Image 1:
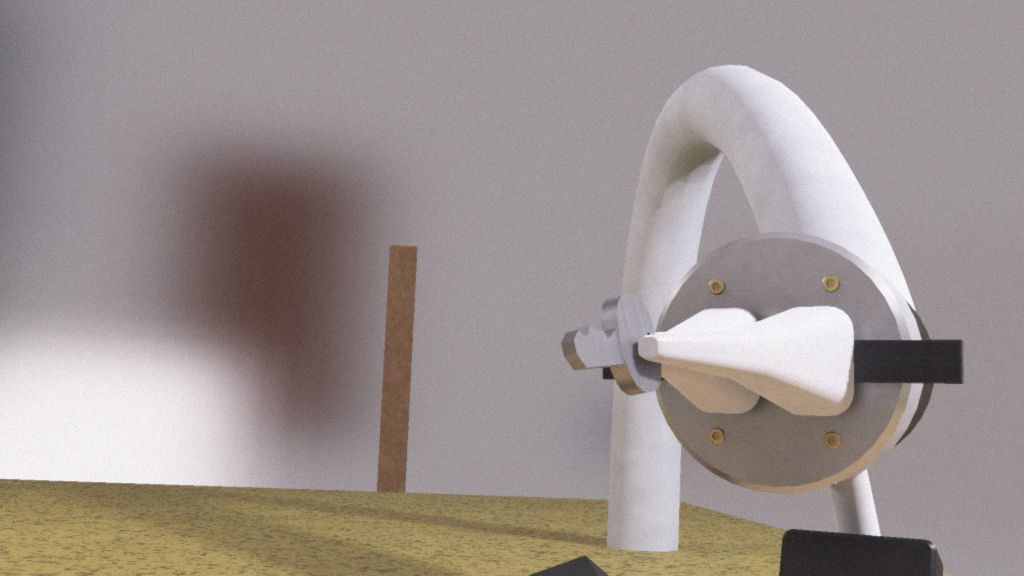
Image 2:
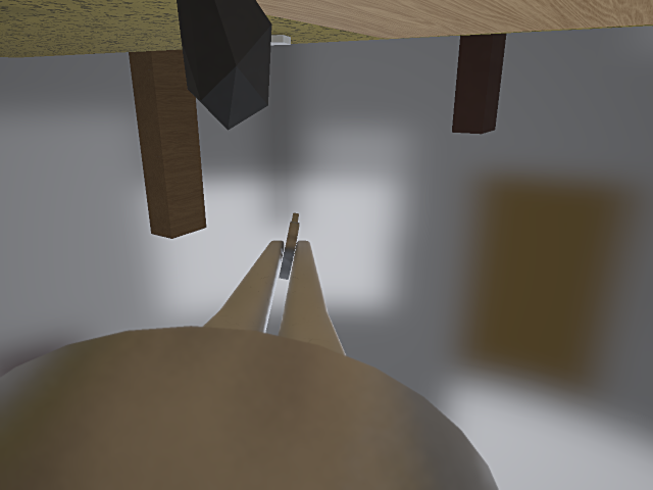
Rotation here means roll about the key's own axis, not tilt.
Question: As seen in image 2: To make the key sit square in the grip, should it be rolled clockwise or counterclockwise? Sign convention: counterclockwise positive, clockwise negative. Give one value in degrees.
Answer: 12
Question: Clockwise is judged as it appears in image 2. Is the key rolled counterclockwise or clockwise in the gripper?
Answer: clockwise
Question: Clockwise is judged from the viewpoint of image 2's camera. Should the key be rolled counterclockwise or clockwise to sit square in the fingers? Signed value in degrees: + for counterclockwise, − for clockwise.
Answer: 12
